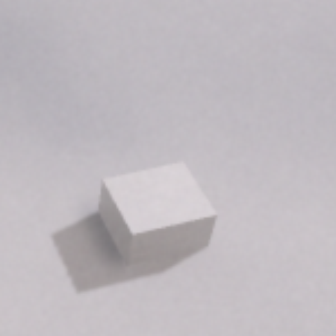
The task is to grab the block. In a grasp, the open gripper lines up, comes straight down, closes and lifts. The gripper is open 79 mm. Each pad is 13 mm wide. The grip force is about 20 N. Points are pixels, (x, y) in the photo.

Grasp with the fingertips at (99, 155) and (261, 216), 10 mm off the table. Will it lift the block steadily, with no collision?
No
